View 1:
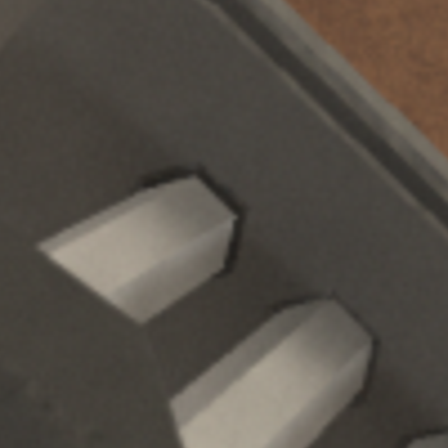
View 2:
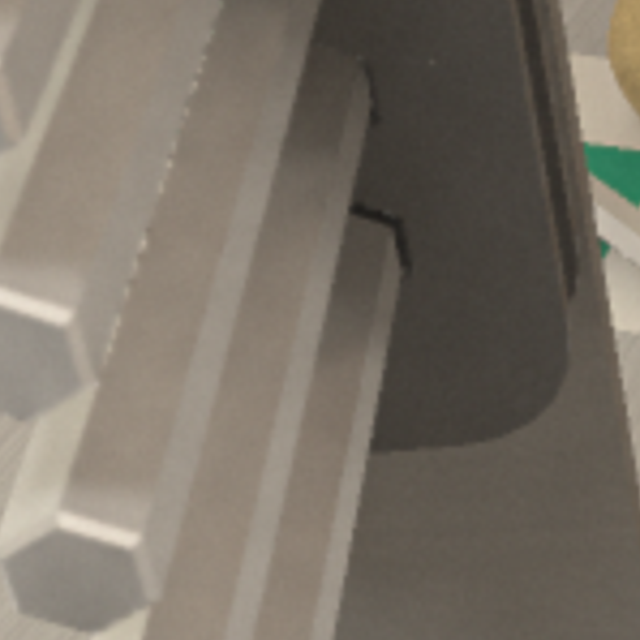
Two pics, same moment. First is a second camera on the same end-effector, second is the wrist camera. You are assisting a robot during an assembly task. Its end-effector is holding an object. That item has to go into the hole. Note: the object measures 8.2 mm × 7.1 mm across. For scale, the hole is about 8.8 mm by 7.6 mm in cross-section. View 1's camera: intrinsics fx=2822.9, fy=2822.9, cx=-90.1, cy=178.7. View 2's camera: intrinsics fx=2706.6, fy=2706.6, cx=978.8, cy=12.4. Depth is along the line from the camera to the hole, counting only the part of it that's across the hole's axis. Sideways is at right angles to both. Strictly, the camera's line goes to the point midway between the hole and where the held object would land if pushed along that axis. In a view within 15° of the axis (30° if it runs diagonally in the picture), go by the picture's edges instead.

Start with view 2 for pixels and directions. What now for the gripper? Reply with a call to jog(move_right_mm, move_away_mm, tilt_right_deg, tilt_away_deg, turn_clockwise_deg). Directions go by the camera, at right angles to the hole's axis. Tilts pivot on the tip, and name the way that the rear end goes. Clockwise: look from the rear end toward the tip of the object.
jog(0.0, 0.2, 0, 0, 0)
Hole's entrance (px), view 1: [184, 225]
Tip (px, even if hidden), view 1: [184, 228]
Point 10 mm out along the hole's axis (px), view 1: [150, 245]
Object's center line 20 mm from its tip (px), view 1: [113, 270]
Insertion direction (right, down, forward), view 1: [0.33, -0.13, 0.93]
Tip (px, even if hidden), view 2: [348, 250]
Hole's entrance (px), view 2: [347, 251]
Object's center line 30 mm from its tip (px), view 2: [285, 538]
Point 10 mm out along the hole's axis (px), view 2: [328, 338]
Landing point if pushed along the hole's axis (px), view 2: [348, 249]
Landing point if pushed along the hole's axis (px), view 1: [185, 227]
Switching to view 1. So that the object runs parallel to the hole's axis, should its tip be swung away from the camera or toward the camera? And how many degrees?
0°
